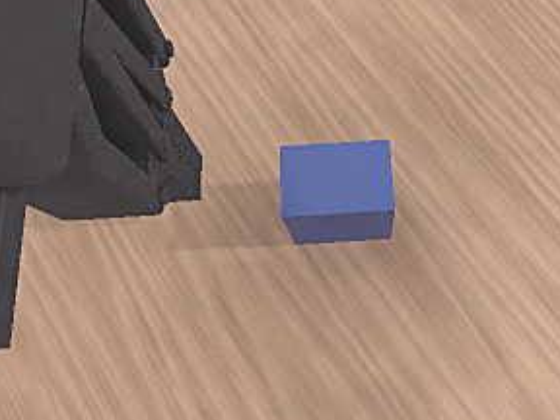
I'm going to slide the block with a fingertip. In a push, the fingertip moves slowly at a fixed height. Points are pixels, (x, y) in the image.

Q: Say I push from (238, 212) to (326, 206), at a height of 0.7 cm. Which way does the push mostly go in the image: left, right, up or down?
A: right

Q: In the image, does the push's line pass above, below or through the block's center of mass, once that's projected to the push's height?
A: Through it

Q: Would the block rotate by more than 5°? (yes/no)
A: no
